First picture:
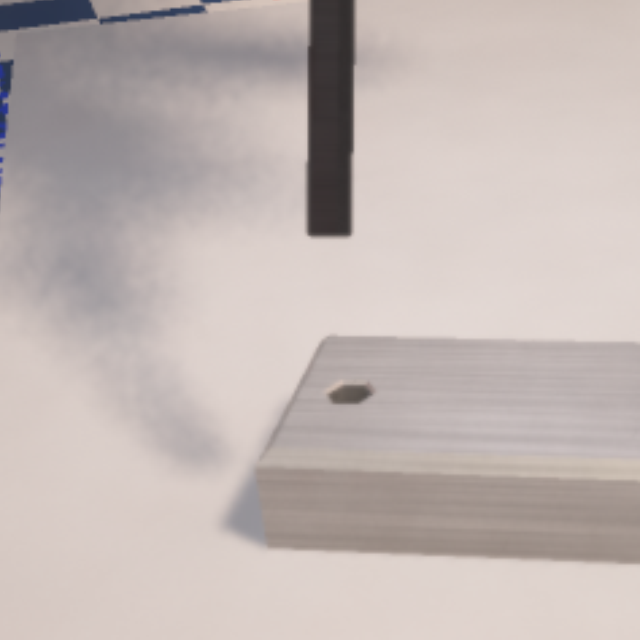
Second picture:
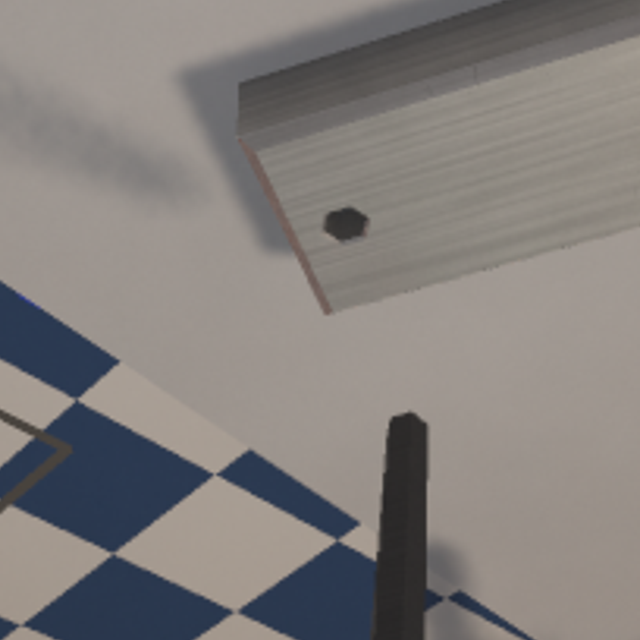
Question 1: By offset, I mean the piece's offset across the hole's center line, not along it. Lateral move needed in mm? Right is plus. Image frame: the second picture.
-6.1 mm

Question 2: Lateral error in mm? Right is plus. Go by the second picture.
6.1 mm

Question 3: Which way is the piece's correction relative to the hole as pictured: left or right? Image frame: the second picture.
Left

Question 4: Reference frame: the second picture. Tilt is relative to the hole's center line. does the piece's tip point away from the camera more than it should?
yes

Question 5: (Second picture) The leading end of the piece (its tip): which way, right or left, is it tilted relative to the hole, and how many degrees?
Right, 4.4°

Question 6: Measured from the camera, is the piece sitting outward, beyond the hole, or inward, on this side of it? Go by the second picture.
Outward

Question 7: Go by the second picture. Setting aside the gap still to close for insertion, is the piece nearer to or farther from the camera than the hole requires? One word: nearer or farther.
farther
